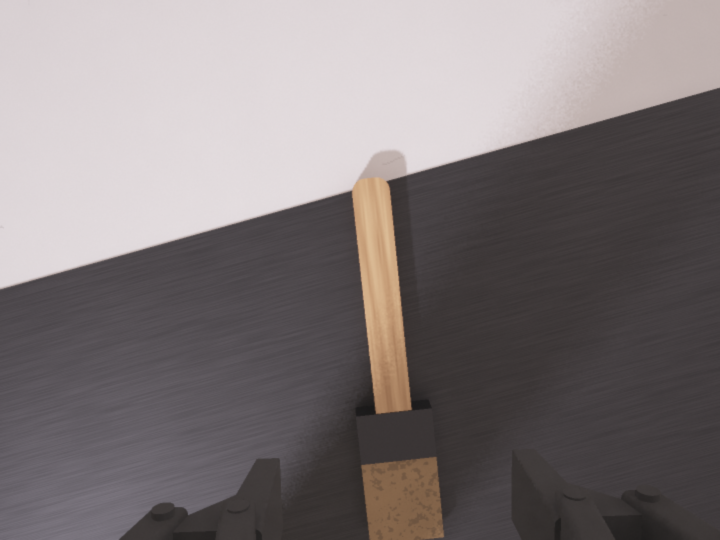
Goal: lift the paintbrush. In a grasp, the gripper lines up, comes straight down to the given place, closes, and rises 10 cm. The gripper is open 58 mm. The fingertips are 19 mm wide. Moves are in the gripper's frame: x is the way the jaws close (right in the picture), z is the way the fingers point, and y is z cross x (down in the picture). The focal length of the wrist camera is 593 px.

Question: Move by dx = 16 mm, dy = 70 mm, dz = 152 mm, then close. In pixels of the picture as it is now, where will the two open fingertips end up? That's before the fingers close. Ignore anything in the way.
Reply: (350, 470) and (461, 466)

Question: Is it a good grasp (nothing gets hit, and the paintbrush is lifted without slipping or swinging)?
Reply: Yes.
